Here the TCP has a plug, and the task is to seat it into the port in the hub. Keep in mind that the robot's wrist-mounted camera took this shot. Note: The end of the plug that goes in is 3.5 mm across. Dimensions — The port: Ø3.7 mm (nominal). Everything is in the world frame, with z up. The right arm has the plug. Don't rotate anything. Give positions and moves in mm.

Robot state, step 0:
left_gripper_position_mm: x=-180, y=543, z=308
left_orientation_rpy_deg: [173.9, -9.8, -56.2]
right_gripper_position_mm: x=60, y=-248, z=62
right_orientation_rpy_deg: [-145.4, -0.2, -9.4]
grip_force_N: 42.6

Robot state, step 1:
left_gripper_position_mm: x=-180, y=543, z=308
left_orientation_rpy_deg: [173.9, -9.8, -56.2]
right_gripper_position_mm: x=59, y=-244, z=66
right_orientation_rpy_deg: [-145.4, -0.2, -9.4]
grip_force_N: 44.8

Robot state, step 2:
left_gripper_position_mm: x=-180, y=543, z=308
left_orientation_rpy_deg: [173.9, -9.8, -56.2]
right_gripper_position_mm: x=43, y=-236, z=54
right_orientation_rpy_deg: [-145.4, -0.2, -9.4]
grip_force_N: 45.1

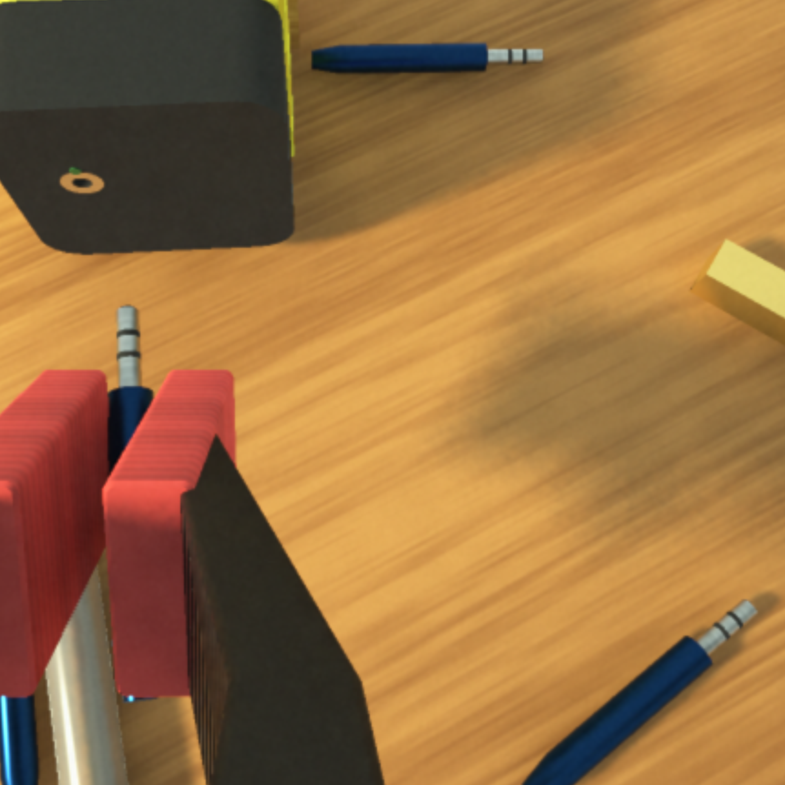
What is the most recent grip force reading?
45.1 N
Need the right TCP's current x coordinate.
43 mm
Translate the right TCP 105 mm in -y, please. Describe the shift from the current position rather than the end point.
x=0, y=-105, z=0
